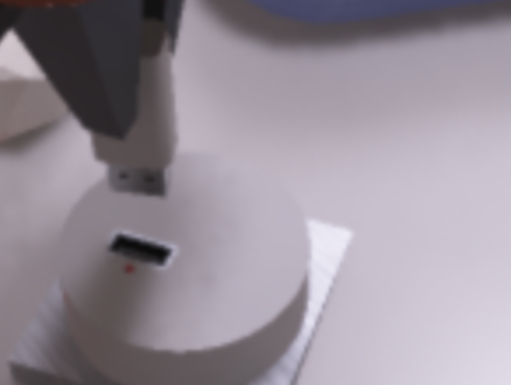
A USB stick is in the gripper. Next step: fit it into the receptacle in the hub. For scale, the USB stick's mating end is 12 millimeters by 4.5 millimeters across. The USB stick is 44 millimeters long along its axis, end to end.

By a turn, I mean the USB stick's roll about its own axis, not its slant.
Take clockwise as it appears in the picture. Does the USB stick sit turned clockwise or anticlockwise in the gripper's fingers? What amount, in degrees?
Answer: 10° anticlockwise
